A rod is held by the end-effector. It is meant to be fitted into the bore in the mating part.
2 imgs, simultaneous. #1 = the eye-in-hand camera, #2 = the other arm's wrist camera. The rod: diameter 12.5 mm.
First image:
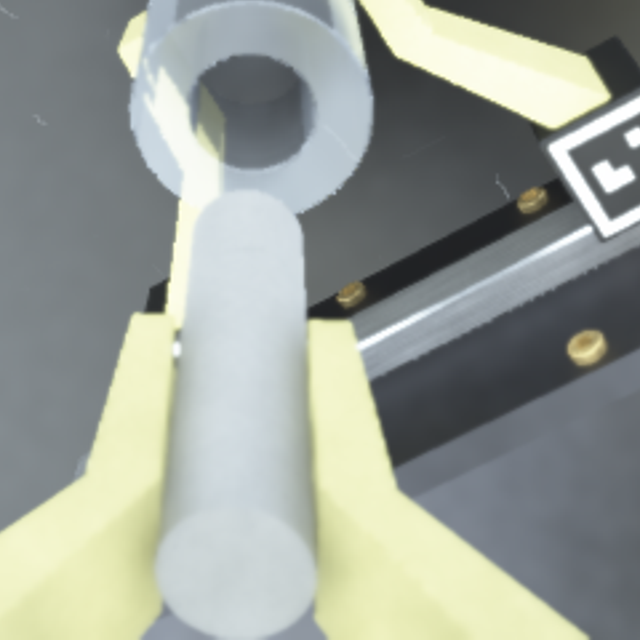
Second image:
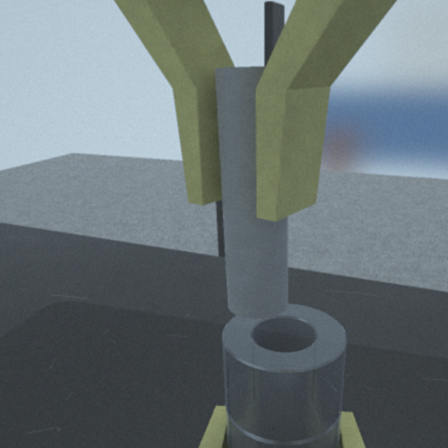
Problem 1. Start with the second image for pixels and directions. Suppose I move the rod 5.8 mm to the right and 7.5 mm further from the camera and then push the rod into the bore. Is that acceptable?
Yes. It's already straight, so go ahead.

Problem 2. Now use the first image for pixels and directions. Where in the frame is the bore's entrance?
(251, 114)

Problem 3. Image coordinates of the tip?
(246, 239)

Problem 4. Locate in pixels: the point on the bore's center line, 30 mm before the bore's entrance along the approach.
(251, 261)

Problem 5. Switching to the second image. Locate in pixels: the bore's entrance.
(283, 332)

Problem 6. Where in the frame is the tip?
(257, 303)

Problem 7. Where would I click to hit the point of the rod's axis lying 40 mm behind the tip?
(252, 103)

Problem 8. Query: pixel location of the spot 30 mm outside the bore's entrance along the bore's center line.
(285, 209)

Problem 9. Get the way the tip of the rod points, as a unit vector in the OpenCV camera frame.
[0.03, 0.93, 0.37]

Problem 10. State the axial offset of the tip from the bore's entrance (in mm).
11.7 mm

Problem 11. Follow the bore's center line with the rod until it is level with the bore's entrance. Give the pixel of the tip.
(258, 350)

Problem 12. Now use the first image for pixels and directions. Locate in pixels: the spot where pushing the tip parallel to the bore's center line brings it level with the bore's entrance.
(246, 185)

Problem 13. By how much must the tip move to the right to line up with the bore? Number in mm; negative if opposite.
0.5
